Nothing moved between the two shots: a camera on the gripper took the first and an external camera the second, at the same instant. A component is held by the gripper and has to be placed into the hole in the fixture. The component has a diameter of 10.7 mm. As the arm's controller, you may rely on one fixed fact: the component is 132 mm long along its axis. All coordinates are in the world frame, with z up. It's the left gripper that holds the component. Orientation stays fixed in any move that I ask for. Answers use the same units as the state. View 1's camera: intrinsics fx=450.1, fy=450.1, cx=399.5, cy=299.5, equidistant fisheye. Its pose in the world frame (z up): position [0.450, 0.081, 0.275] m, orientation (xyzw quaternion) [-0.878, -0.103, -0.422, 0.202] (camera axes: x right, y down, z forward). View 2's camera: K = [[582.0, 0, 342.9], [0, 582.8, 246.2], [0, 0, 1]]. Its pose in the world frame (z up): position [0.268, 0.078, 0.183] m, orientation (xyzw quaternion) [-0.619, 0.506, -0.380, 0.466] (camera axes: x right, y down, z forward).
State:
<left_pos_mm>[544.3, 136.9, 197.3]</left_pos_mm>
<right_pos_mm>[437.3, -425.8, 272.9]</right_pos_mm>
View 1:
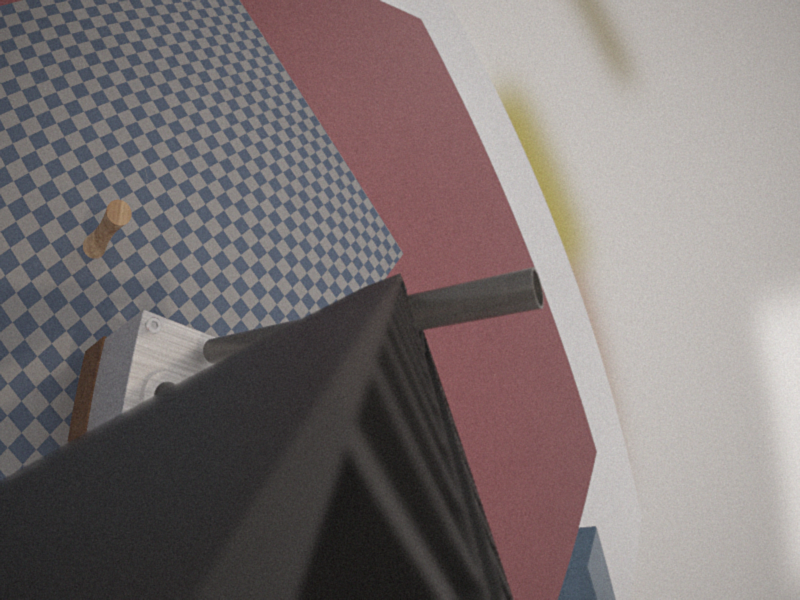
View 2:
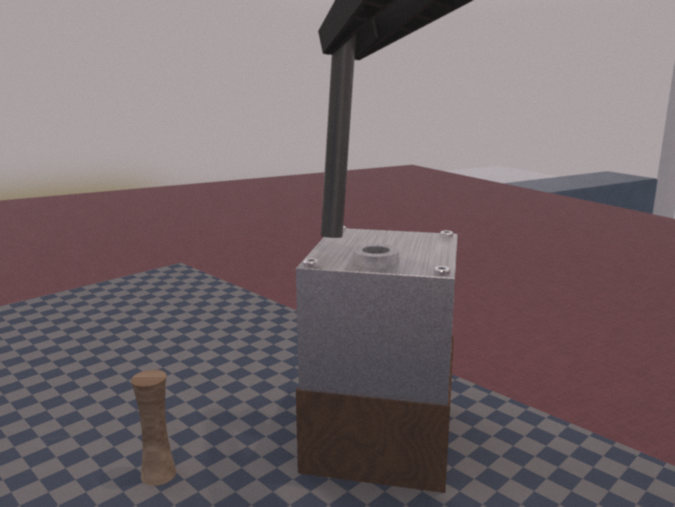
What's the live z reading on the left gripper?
197.3
